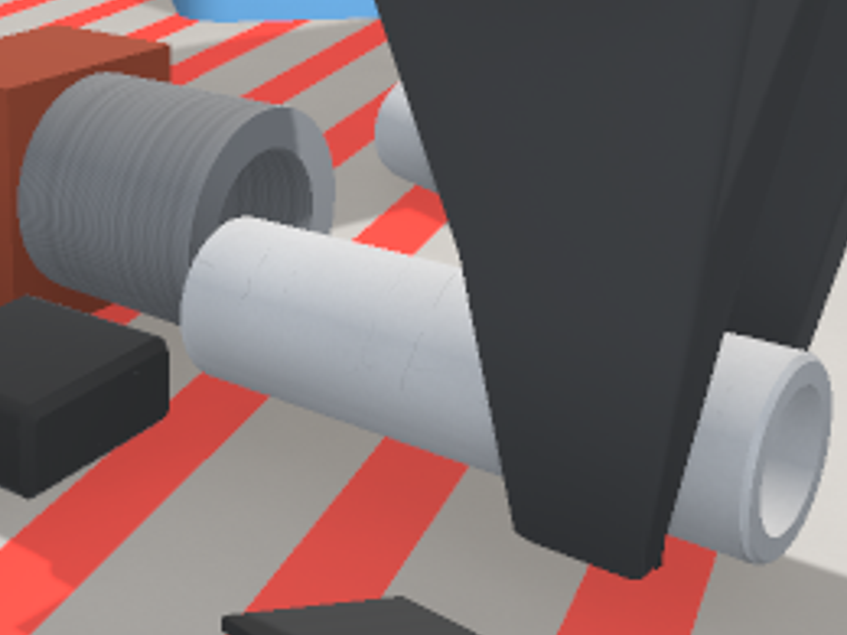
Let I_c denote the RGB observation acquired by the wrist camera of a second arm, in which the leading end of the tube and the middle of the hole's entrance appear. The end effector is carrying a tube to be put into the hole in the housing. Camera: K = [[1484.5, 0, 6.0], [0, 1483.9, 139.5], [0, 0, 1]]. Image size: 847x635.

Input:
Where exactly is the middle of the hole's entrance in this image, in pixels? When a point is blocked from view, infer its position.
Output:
(265, 226)

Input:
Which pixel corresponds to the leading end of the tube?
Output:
(234, 296)

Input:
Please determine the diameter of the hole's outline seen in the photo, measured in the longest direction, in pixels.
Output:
161

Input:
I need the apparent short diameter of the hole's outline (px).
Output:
90

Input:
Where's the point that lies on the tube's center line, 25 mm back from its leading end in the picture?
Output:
(374, 338)

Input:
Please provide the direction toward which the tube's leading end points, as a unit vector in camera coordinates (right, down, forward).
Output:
[-0.68, -0.16, 0.72]

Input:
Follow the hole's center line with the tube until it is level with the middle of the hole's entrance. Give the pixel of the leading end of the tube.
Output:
(219, 292)

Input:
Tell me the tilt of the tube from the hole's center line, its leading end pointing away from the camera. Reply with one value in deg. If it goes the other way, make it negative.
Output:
+2

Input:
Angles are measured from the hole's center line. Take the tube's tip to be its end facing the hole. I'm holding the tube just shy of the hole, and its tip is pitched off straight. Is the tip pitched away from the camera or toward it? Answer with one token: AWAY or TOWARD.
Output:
AWAY

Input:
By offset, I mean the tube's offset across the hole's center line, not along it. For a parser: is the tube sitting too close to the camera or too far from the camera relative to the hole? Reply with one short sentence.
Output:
It is too close to the camera.

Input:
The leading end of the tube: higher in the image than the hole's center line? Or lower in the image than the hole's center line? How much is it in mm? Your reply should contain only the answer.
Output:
12 mm lower

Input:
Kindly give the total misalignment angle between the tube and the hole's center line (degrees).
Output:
2
